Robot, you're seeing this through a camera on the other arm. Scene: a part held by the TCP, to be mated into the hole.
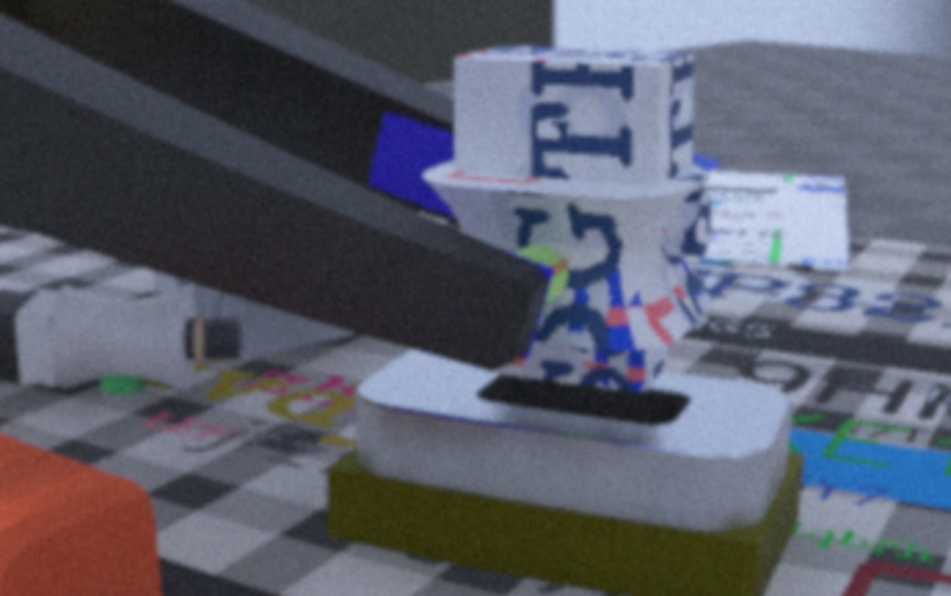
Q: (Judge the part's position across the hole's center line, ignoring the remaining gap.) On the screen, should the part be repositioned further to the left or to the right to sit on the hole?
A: It should be repositioned further to the right.
